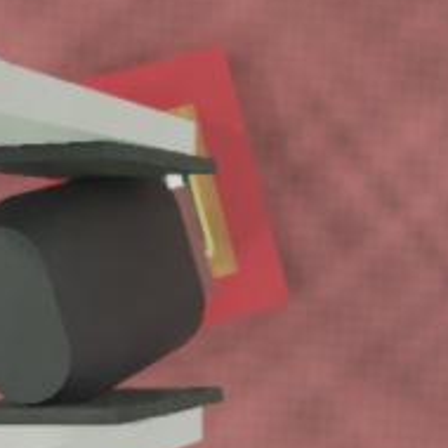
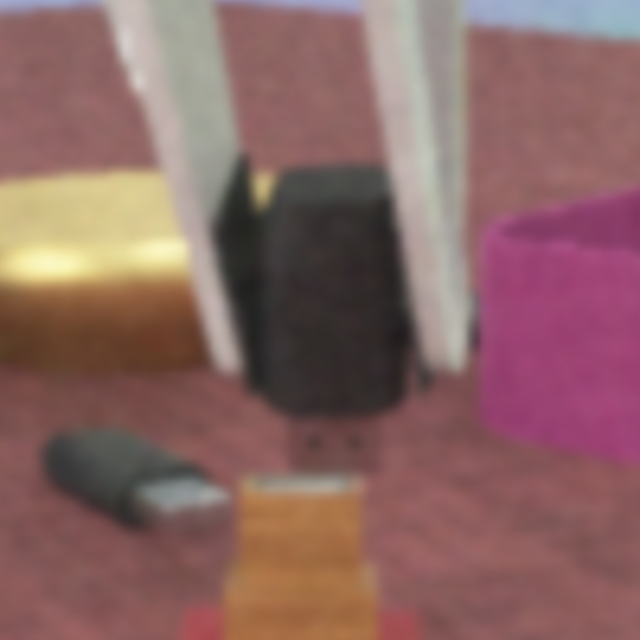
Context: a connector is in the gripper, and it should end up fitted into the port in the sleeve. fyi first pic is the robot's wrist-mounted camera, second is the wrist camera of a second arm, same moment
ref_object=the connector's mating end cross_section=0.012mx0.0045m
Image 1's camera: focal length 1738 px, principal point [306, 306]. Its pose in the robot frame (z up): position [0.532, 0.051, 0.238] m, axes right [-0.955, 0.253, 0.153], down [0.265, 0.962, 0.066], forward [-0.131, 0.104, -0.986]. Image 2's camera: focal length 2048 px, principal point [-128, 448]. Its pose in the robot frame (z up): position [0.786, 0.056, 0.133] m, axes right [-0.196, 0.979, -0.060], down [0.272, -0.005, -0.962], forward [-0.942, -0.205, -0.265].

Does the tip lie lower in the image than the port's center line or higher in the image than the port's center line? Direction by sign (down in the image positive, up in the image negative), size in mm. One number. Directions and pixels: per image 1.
+4.3
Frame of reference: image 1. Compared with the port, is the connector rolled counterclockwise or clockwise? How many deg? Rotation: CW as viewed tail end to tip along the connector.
Counterclockwise, 1°
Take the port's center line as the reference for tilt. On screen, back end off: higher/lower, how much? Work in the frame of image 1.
Lower, 6°
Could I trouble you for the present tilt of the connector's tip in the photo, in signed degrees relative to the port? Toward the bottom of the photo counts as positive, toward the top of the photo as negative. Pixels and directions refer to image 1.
-6°
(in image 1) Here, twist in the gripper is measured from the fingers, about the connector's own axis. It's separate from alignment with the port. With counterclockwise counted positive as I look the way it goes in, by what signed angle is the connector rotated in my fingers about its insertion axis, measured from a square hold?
13°
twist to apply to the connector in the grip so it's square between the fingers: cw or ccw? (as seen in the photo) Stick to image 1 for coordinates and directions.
cw
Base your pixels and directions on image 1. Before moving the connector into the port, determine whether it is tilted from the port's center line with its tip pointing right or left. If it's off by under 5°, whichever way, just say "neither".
Right
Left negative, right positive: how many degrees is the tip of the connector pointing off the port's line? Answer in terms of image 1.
23°
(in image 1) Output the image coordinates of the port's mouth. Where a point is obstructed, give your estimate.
[172, 202]
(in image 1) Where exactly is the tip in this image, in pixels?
[183, 243]
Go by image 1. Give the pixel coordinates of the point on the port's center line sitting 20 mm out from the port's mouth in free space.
[189, 204]
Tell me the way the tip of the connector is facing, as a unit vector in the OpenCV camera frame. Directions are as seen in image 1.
[0.25, -0.17, 0.95]
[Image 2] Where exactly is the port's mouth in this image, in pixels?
[299, 483]
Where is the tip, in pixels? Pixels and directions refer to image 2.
[333, 465]
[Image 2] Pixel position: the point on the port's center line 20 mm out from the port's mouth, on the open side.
[298, 337]
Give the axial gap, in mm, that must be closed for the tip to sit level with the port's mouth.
2.6 mm
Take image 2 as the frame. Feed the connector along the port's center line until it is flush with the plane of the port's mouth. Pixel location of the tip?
[333, 484]
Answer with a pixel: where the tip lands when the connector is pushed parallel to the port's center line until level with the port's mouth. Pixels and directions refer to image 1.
[181, 242]
